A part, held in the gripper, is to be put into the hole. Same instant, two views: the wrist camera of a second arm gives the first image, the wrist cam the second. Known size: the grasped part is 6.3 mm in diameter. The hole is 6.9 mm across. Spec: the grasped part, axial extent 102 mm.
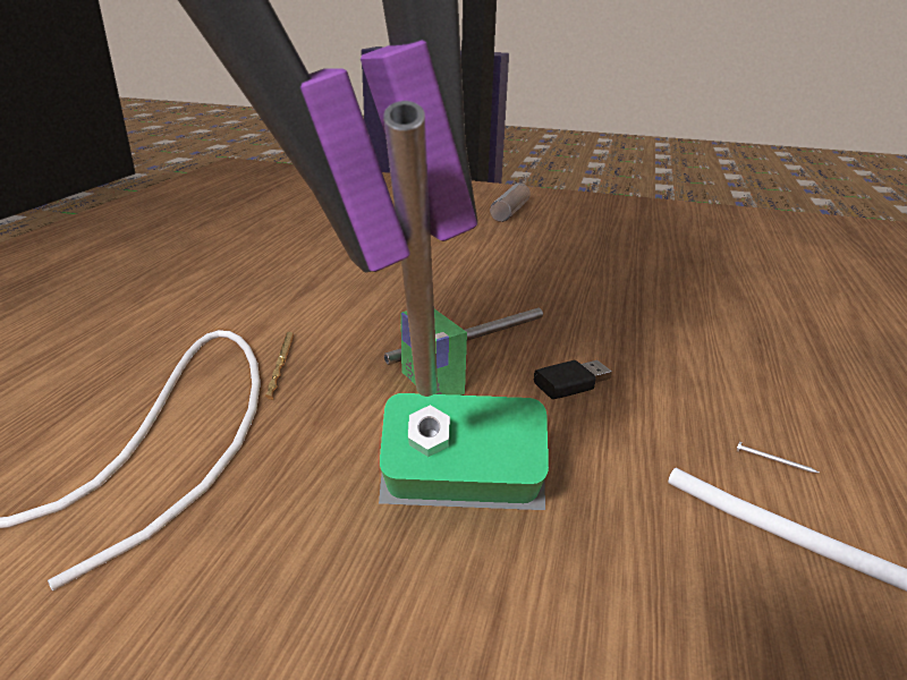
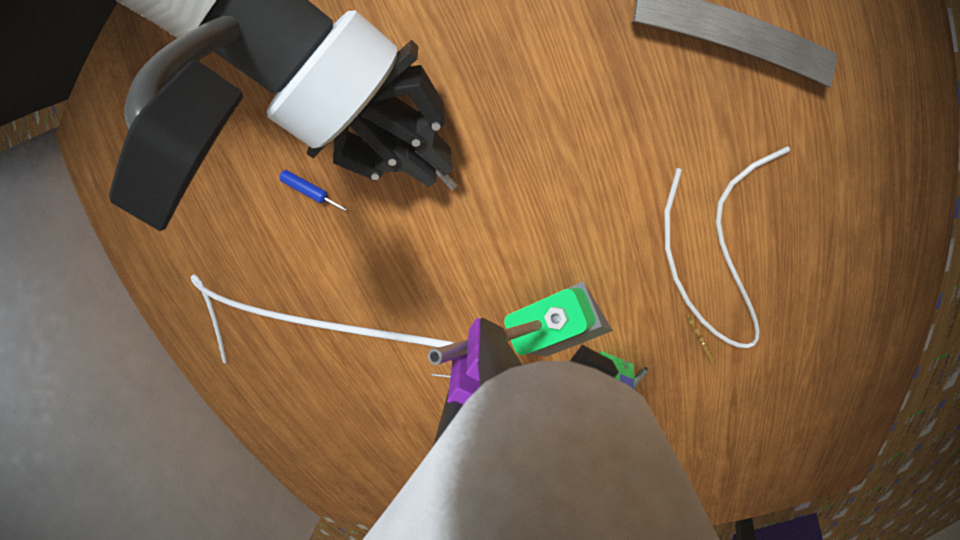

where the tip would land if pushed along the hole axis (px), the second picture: (555, 319)

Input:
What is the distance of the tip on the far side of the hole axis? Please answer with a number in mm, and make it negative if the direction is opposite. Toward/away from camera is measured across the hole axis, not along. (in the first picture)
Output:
0
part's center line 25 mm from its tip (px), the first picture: (423, 347)
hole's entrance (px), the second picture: (555, 318)
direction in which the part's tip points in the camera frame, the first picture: [0.00, 0.47, 0.88]
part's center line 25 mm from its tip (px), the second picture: (519, 330)
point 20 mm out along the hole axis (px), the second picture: (544, 321)
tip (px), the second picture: (537, 325)
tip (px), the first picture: (427, 386)
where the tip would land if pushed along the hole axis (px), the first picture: (430, 425)
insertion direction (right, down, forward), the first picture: [0.00, 0.47, 0.88]
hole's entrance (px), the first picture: (428, 426)
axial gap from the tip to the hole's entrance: 32 mm

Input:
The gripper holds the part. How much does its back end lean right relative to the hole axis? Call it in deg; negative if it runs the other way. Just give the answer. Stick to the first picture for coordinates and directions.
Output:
0.0

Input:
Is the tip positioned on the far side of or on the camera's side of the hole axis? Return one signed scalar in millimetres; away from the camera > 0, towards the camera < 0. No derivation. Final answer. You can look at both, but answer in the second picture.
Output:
0

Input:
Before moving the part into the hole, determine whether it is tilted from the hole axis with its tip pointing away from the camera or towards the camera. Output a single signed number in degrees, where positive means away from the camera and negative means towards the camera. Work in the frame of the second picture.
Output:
0.0
